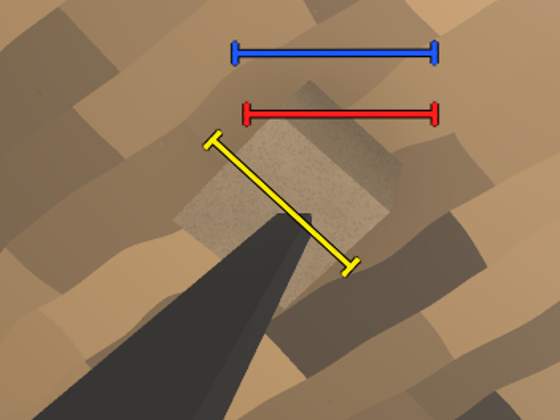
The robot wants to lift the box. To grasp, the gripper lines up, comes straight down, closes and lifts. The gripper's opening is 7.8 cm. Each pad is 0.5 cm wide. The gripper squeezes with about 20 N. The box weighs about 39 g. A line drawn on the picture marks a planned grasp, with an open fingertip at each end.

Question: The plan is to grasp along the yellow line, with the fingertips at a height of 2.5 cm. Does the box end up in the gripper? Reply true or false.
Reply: true
